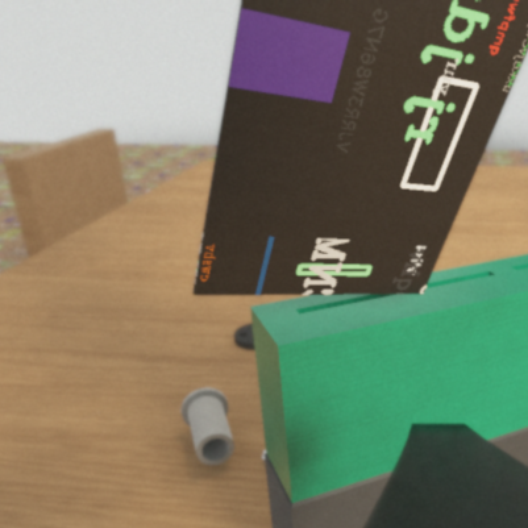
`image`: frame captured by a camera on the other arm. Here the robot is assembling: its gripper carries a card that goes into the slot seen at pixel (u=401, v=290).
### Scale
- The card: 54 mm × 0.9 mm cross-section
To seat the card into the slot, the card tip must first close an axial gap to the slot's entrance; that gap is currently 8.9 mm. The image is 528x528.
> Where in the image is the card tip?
[318, 294]
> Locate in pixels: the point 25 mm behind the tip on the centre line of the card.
[349, 194]
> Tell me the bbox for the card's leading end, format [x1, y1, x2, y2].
[199, 292, 418, 296]
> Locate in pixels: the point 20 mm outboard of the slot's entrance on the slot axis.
[401, 215]
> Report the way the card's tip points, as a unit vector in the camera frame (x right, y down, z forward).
[-0.31, 0.76, 0.57]
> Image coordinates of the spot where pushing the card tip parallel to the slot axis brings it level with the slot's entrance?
[320, 330]
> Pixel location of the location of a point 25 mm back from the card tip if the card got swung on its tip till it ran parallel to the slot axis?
[312, 180]
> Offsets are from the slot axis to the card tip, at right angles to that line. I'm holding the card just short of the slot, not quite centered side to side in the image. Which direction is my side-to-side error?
Leftward.
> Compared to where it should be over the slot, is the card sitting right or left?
left
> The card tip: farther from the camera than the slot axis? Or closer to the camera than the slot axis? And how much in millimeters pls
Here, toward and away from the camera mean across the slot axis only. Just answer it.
21 mm closer
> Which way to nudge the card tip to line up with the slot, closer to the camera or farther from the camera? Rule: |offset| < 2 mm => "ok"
Farther
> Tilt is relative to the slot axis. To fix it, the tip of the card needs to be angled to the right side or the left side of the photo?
It needs to be angled to the right side.
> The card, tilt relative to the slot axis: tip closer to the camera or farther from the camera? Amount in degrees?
12° farther
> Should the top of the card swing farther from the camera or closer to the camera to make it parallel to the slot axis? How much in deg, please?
12° farther
